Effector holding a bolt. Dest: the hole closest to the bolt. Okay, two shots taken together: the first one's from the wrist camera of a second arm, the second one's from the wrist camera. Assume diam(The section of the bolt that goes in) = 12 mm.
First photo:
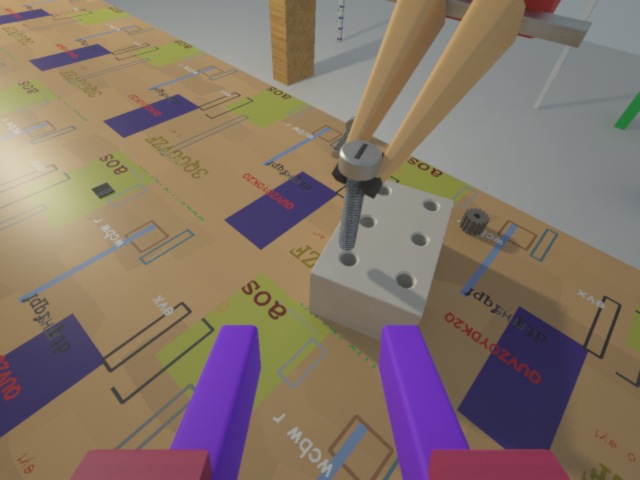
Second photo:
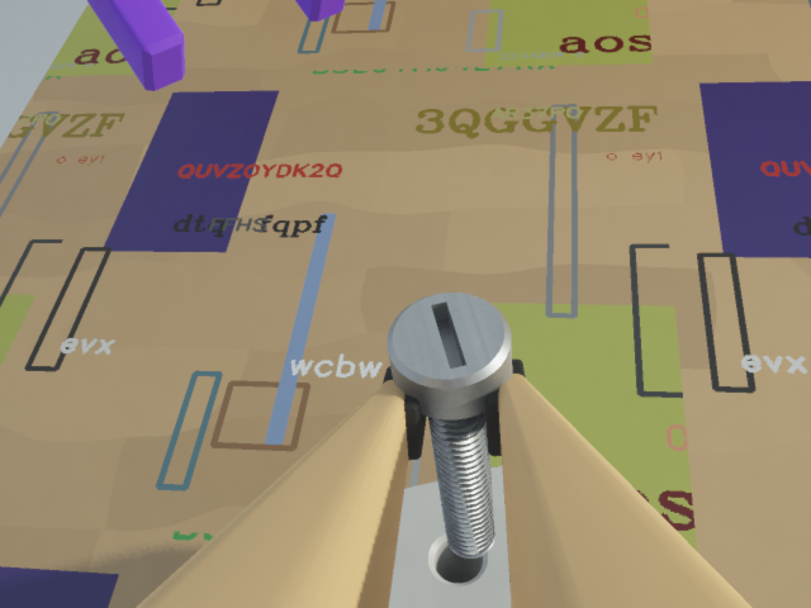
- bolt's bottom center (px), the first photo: (346, 244)
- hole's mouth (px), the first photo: (348, 258)
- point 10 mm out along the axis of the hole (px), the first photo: (350, 249)
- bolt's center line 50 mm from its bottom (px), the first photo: (355, 190)
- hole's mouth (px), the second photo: (458, 557)
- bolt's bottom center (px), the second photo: (471, 537)
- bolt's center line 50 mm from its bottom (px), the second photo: (457, 420)
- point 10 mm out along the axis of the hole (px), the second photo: (455, 539)
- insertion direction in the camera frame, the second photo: [0.10, 0.66, 0.74]
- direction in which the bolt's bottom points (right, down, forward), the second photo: [0.10, 0.66, 0.74]
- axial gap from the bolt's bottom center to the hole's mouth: 12 mm
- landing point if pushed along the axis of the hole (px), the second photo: (473, 559)
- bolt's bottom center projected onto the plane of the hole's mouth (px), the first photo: (344, 255)
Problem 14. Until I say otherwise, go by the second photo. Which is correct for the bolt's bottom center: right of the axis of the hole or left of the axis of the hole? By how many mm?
right, 4 mm
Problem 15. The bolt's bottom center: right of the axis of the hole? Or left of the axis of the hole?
right
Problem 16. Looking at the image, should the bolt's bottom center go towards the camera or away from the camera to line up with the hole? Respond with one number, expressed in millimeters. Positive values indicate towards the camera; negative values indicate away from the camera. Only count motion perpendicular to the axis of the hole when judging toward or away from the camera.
-1
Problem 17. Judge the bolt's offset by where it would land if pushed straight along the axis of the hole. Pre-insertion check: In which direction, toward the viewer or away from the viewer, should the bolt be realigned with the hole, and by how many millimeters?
Away from the viewer, 1 mm
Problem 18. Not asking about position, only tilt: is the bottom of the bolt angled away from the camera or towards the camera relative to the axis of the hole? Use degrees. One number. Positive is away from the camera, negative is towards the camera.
0
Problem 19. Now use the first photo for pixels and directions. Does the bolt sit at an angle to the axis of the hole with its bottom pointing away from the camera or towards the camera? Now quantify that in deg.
0 degrees
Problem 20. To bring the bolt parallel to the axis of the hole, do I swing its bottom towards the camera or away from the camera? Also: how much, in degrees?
0 degrees
